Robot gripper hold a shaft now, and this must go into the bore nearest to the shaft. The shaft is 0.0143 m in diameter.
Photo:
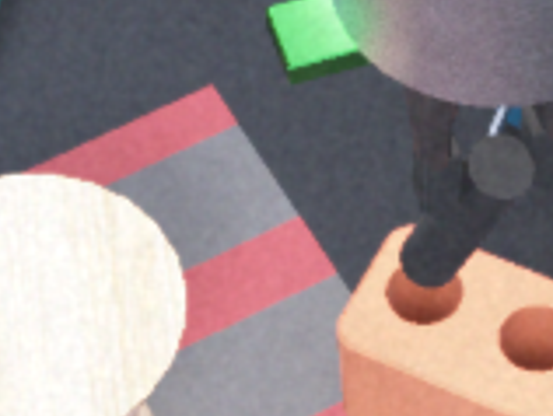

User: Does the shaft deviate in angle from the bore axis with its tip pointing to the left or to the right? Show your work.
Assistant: Tip at x=429, y=258
50 mm back along its center line: x=483, y=189
If it were straight, that would be at x=425, y=130
The difference has a component of 55.7 px to the right
At about 4.69 px/mm, that's 55.7 / 4.69 = 11.9 mm
Its tail end leans asin(11.9 / 50) = 14° that way, so its tip points to the left
Answer: left
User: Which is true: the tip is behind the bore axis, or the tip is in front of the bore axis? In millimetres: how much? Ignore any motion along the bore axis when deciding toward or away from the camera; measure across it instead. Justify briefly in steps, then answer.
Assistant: Tip at x=429, y=258, bore at x=424, y=291
Gap along the axis ≈ 22.9 mm
Pushed straight in, it lands at x=431, y=311
Its miss has a component of 20.0 px toward the viewer
Scale that way ≈ 3.58 px/mm
Offset = 20.0 / 3.58 = 5.6 mm
Answer: 5.6 mm in front
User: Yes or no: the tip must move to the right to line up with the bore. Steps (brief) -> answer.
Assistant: Tip at x=429, y=258, bore at x=424, y=291
Gap along the axis ≈ 22.9 mm
Pushed straight in, it lands at x=431, y=311
Its miss has a component of 5.9 px to the right
Scale that way ≈ 4.23 px/mm
Offset = 5.9 / 4.23 = 1.4 mm
Answer: no
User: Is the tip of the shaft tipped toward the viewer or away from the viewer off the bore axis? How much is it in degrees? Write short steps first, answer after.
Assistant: Tip at x=429, y=258
50 mm back along its center line: x=483, y=189
If it were straight, that would be at x=425, y=130
The difference has a component of 52.0 px toward the viewer
At about 3.86 px/mm, that's 52.0 / 3.86 = 13.5 mm
Its tail end leans asin(13.5 / 50) = 16° that way, so its tip points away from the viewer
Answer: 16 deg away
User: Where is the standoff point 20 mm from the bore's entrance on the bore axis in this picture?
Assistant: x=422, y=245
